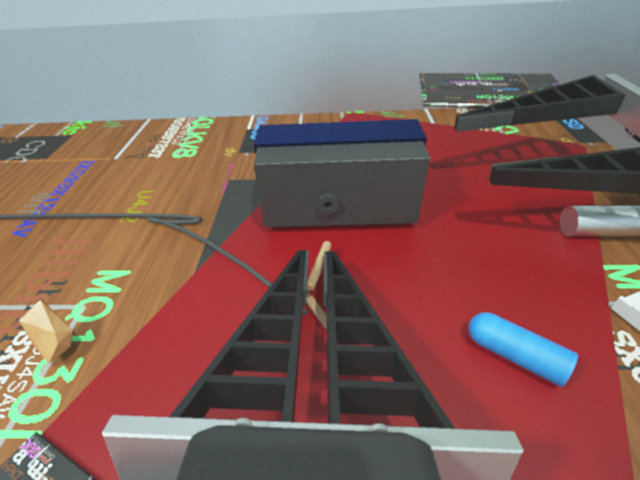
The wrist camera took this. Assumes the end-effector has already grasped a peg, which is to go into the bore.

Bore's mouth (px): (328, 205)
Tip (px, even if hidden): (327, 244)
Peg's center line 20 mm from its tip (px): (318, 265)
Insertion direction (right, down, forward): [0.02, -0.67, 0.75]
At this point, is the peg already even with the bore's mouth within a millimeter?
No
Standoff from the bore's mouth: 18.2 mm
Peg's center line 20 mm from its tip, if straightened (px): (327, 269)
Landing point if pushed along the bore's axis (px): (326, 224)
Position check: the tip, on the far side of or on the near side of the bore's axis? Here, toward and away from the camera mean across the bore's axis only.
Far side
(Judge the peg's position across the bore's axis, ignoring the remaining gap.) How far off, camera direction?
14.6 mm too far from the camera.
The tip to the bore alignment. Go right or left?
Right
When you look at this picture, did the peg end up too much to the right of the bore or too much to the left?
left
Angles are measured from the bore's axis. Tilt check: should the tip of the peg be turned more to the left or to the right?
left
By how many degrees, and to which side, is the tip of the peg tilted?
14° to the right
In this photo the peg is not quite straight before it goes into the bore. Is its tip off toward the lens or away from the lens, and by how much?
Away from the lens, 8°
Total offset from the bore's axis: 14.6 mm
